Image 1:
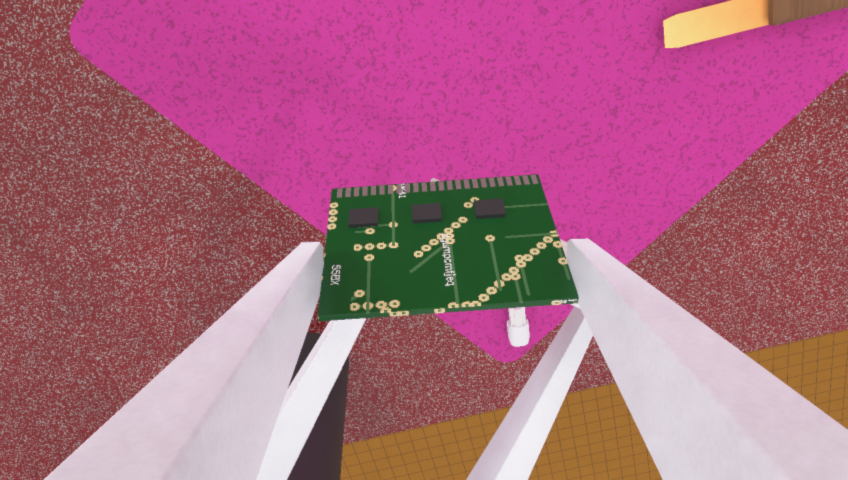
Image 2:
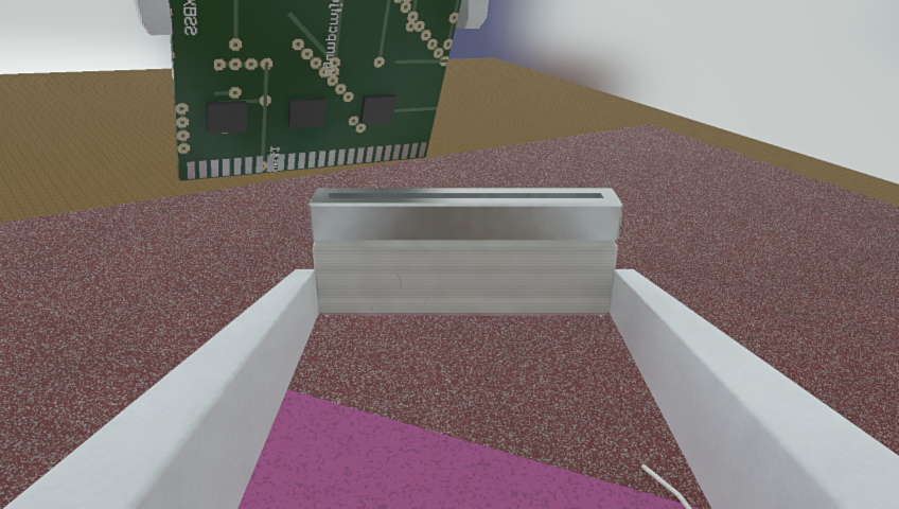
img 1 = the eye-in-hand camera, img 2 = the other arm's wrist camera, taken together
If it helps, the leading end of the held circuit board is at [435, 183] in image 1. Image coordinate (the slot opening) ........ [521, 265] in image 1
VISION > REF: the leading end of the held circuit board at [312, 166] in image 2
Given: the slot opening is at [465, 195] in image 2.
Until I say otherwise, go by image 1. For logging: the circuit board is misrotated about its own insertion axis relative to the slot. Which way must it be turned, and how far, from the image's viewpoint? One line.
clockwise 29 degrees
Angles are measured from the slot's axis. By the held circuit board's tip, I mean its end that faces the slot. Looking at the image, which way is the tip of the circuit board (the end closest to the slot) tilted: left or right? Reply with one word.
left
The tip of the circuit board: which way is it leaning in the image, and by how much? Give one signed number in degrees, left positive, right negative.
3°
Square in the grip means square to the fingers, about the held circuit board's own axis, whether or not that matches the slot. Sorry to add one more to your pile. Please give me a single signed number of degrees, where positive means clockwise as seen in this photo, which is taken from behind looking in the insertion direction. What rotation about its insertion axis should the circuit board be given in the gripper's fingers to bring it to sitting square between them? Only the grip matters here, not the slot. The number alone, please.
2
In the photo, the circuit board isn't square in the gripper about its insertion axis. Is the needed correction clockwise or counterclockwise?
Clockwise
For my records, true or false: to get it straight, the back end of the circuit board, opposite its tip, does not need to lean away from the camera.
True
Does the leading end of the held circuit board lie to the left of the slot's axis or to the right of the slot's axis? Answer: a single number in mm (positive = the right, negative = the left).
-18.8
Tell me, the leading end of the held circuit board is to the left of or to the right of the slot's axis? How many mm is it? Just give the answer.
18.8 mm left
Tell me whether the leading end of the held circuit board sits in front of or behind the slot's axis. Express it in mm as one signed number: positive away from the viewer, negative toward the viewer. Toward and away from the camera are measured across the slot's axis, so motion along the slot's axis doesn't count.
-24.9
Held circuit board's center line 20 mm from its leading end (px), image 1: [440, 237]
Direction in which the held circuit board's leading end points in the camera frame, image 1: [-0.05, -0.65, 0.76]
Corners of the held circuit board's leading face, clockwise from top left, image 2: [180, 176], [420, 154], [423, 158], [182, 181]
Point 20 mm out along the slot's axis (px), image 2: [466, 84]
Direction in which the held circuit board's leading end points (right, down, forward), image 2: [-0.21, 0.75, 0.62]
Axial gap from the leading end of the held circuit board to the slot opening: 2.1 mm
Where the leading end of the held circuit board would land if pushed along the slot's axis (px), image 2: [313, 176]
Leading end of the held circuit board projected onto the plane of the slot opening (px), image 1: [435, 180]
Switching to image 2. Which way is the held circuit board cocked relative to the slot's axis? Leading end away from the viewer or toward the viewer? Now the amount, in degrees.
15° away
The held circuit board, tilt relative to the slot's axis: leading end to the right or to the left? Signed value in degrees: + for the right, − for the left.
-11
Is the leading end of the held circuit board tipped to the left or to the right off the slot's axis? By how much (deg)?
11° left
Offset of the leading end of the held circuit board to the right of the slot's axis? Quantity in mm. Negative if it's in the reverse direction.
-28.4
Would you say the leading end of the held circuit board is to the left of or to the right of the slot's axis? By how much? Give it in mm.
28.4 mm left
